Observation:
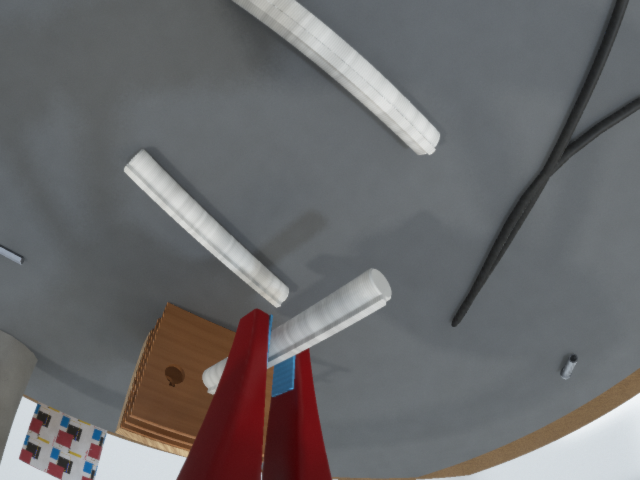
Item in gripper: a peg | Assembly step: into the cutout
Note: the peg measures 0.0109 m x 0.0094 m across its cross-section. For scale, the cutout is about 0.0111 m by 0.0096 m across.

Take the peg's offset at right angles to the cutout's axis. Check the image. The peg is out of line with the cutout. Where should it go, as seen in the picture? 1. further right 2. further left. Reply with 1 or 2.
2
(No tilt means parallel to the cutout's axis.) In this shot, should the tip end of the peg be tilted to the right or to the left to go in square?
It should be tilted to the right.
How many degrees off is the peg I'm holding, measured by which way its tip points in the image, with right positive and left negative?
-9°
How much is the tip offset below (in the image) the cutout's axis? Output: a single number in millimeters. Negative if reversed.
7.2
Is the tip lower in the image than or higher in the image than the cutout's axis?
lower
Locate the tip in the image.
(212, 379)
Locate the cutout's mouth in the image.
(175, 373)
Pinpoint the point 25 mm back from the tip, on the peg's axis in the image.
(249, 360)
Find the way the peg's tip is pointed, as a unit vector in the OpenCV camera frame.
[-0.72, 0.55, 0.43]
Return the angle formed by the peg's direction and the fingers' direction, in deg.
90
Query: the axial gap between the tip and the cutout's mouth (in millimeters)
25.9
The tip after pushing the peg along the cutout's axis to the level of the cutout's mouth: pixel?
(192, 395)
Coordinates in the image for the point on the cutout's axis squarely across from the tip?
(192, 355)
